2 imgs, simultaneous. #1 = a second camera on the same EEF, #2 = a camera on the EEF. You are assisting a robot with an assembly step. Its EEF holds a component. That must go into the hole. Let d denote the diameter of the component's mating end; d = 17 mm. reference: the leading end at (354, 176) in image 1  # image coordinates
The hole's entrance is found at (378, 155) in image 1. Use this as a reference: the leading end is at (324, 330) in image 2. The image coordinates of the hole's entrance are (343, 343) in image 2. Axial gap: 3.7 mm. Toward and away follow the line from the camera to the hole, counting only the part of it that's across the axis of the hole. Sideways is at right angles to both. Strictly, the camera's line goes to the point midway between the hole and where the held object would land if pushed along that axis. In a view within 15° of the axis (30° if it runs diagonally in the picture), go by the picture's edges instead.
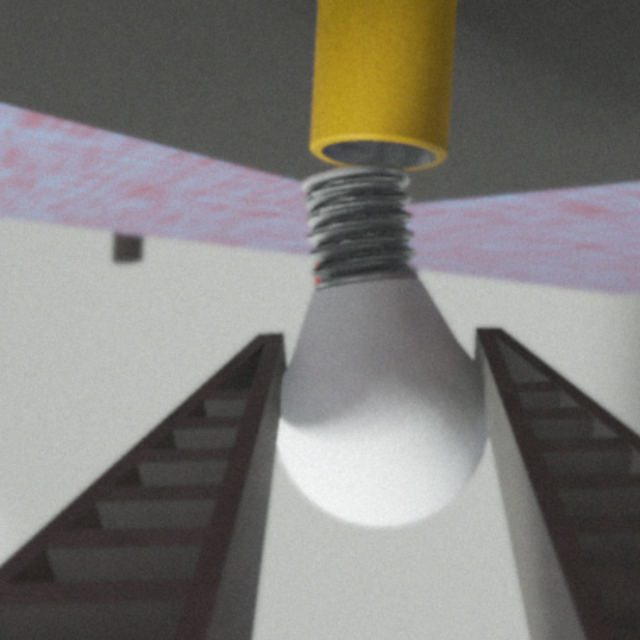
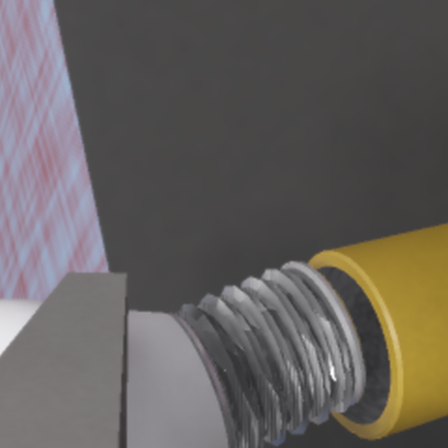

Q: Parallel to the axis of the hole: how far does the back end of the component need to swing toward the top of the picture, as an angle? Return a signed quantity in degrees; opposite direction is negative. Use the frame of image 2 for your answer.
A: 8
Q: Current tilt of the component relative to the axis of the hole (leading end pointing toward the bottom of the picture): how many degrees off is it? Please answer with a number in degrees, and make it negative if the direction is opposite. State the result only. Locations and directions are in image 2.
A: -8
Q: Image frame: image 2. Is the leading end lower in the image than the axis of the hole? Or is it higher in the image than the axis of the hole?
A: higher
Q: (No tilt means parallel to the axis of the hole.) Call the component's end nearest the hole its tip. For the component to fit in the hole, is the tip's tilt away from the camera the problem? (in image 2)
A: No
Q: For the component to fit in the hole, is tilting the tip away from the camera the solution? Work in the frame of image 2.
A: Yes
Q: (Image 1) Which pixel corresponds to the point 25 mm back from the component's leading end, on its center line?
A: (373, 339)
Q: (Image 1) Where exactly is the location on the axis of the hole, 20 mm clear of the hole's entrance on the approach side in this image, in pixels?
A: (370, 285)
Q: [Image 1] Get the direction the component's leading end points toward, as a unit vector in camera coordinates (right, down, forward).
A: [-0.12, -0.99, -0.02]
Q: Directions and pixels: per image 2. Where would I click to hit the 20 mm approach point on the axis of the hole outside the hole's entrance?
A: (187, 387)
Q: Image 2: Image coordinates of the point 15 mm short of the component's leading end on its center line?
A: (206, 384)
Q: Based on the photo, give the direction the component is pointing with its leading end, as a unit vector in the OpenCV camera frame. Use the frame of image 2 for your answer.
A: [0.88, -0.24, 0.41]
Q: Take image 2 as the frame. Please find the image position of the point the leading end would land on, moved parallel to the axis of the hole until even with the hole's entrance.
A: (351, 323)
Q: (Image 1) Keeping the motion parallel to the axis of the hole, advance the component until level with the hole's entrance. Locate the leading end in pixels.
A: (355, 152)
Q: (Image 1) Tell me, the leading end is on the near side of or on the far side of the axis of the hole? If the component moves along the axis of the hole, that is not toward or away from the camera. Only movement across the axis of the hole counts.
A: near side
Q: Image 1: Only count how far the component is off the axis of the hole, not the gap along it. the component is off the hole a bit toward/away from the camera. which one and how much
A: toward, 1 mm
